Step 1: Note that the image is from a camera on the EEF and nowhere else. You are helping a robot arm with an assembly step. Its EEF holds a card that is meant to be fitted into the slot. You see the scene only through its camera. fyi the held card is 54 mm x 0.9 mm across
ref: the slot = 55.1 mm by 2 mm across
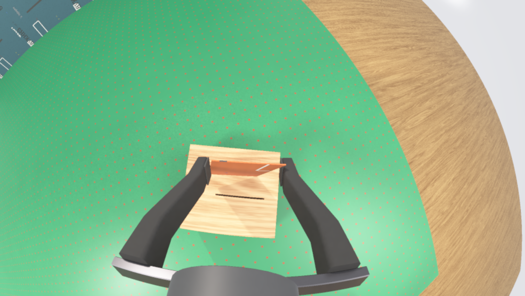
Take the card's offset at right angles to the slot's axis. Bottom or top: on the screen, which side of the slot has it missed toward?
top

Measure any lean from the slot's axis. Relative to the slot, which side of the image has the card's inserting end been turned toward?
Left

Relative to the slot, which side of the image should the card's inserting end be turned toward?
Right

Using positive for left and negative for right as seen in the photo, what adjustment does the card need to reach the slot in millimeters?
-7 mm

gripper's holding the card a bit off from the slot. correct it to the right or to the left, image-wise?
to the right

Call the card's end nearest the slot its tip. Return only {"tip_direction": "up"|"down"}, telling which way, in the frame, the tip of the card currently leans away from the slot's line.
{"tip_direction": "up"}

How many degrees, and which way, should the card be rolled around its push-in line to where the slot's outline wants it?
4° clockwise.

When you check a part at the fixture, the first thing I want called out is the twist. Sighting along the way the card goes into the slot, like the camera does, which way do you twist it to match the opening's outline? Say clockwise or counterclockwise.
clockwise

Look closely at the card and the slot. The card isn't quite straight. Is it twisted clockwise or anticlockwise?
anticlockwise
